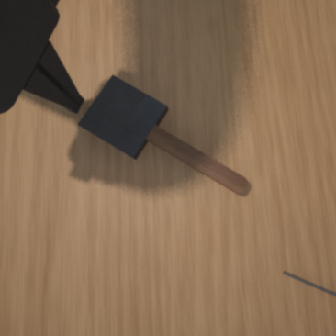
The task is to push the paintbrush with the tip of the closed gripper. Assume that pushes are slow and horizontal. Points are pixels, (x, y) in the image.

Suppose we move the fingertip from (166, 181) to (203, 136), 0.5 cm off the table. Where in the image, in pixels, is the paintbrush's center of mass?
(148, 131)

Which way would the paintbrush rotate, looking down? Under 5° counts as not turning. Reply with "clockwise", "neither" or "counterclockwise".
counterclockwise
